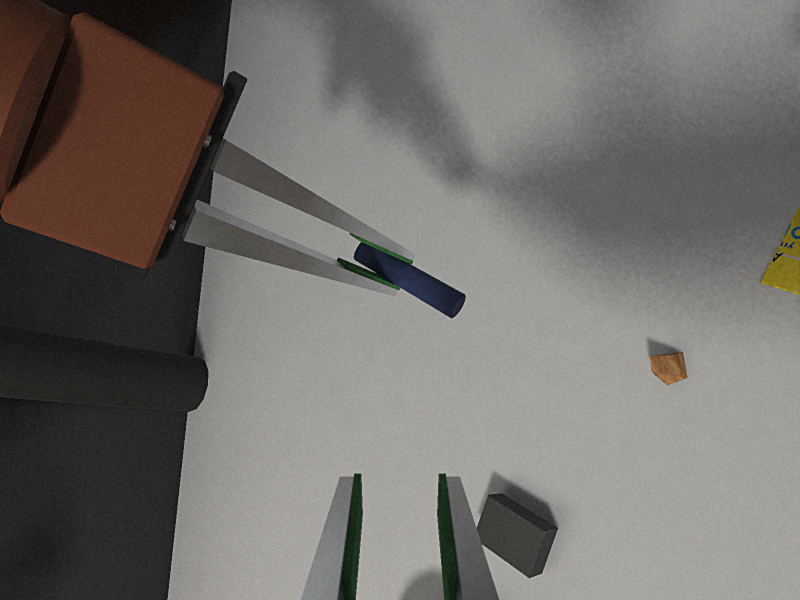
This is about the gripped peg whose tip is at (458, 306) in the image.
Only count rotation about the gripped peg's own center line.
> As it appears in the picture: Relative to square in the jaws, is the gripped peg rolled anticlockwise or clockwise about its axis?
Clockwise
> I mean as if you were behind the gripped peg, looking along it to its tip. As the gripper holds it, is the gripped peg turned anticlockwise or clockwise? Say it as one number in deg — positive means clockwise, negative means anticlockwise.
-7
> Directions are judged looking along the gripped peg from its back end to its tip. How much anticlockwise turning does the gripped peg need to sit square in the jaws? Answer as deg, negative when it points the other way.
-7
